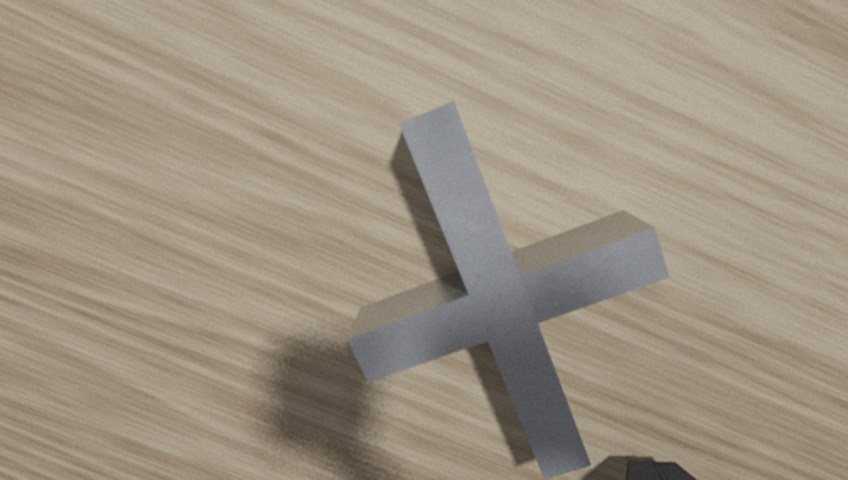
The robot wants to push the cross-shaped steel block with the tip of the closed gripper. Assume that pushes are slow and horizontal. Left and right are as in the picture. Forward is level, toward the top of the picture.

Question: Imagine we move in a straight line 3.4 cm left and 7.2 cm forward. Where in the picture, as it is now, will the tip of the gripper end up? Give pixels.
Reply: (558, 252)

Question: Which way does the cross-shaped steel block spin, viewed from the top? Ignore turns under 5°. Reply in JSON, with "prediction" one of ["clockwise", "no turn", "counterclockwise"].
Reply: {"prediction": "counterclockwise"}
